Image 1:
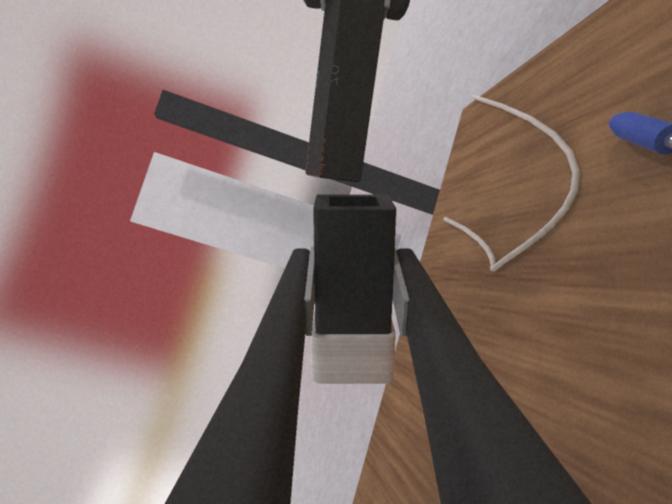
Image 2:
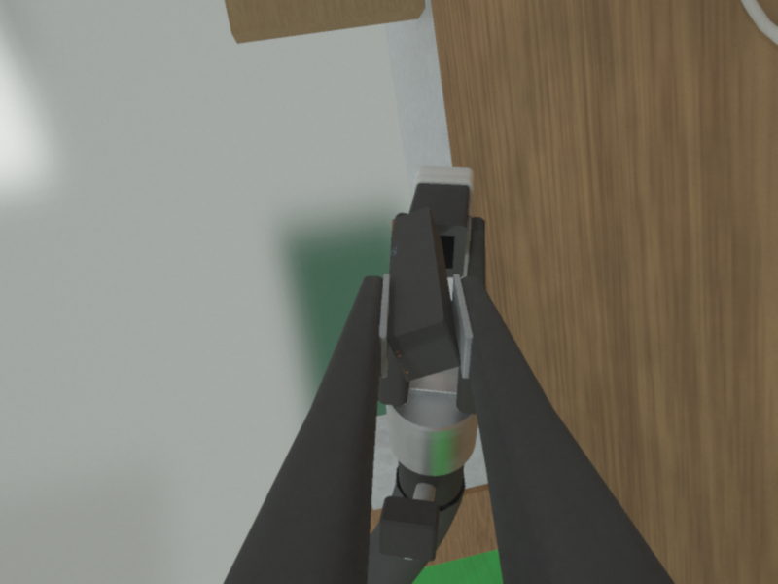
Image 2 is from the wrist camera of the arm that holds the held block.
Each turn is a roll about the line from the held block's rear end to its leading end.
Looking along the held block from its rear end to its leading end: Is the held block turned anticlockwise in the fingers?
Yes
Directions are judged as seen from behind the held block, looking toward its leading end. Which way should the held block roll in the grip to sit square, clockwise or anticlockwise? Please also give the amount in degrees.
Clockwise, 21 degrees
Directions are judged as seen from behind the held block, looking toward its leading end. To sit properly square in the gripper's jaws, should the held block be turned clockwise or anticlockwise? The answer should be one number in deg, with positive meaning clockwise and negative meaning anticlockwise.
21
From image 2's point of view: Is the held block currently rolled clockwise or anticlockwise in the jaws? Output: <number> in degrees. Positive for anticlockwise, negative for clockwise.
21
